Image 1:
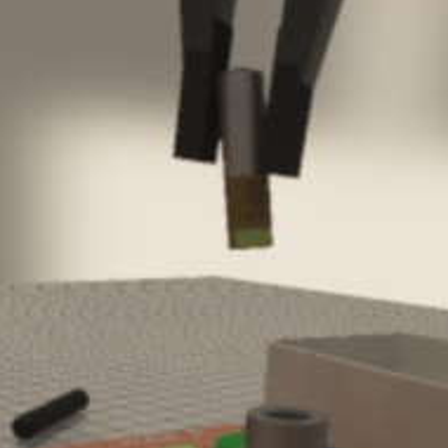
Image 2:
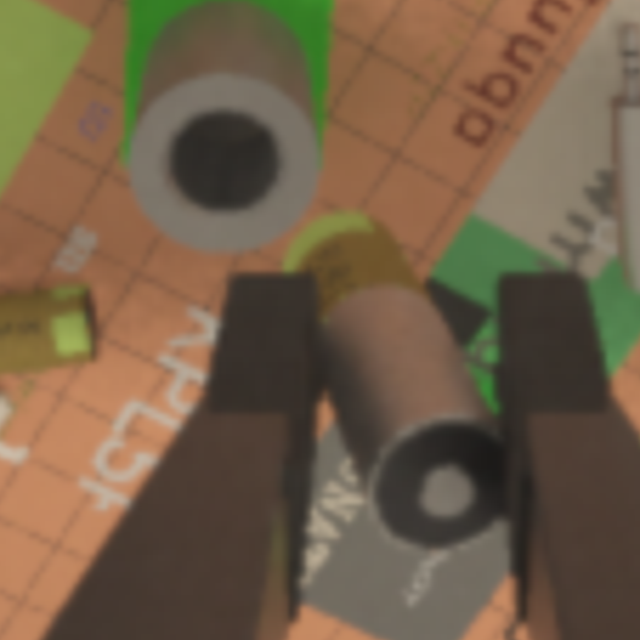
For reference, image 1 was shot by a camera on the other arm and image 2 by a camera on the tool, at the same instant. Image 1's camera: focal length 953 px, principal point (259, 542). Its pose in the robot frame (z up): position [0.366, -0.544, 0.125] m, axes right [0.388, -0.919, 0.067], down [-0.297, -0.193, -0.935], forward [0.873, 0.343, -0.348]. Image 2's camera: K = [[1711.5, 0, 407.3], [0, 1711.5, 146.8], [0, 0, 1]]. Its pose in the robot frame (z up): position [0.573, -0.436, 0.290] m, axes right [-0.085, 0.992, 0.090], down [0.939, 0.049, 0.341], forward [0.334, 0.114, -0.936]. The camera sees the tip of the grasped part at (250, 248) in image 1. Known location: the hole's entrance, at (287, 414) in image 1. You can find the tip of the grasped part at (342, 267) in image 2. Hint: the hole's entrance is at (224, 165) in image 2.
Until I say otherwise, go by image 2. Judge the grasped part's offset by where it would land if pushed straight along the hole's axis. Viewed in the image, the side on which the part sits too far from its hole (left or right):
Right
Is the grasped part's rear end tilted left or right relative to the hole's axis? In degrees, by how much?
7 deg right
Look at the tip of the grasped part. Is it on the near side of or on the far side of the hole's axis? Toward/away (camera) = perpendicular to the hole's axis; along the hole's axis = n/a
near side
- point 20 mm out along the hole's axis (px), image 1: (292, 354)
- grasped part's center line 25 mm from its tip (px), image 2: (387, 363)
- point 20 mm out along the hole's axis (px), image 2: (223, 217)
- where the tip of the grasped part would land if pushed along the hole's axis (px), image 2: (323, 121)
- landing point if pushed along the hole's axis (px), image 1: (240, 412)
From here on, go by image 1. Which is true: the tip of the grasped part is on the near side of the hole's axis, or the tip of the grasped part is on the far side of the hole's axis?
near side
